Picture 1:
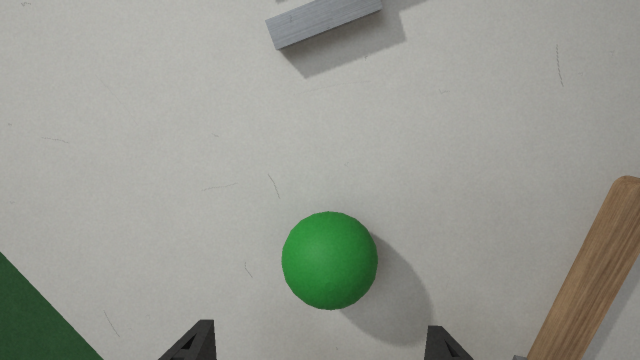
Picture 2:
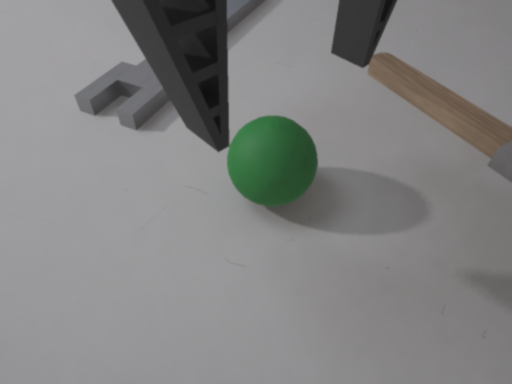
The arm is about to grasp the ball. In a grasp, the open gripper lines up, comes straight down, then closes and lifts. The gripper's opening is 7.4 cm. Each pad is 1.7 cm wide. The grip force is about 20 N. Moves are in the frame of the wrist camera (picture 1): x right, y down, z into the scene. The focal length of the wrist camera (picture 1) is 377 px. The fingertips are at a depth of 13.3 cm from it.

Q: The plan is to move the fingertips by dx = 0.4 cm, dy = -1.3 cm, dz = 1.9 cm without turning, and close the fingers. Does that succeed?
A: No
